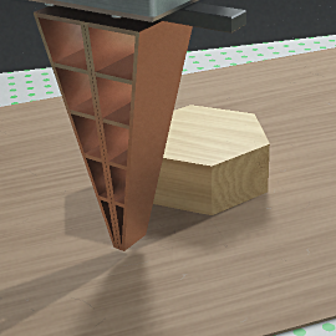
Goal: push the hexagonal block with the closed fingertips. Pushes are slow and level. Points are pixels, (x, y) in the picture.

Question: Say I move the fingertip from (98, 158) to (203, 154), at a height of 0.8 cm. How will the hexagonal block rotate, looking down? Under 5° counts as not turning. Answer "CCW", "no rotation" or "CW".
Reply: CW
